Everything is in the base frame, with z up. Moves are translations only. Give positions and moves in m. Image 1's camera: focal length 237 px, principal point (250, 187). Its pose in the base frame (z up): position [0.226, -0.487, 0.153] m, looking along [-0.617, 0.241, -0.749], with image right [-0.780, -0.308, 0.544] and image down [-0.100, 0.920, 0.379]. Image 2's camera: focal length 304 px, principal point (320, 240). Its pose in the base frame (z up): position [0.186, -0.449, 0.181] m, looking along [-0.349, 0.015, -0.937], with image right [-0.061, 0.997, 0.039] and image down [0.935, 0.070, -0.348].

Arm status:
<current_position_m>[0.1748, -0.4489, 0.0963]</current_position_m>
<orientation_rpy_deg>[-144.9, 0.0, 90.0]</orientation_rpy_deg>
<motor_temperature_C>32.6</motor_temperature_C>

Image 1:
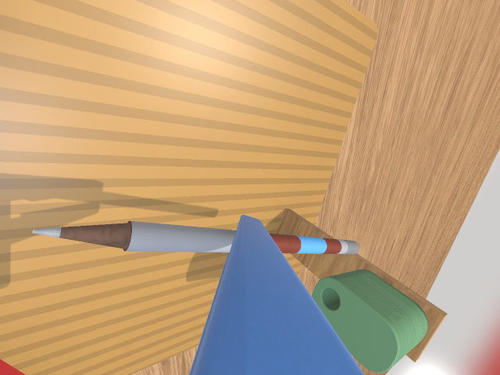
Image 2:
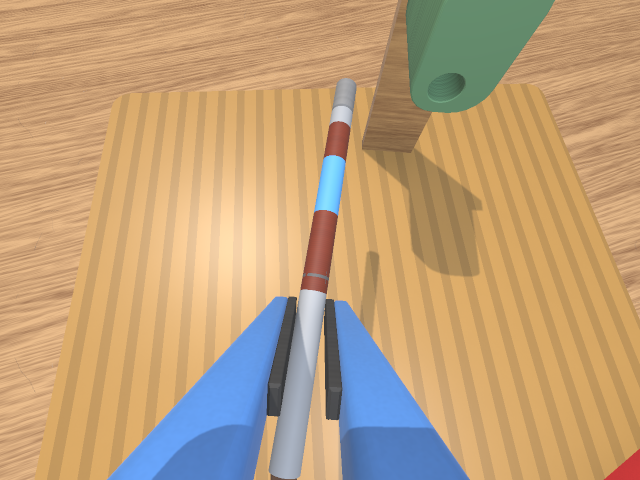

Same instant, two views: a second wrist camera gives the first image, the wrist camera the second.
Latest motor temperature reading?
32.6 C
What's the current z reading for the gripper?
0.0963 m
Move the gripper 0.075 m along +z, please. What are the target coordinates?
[0.1748, -0.4489, 0.1713]
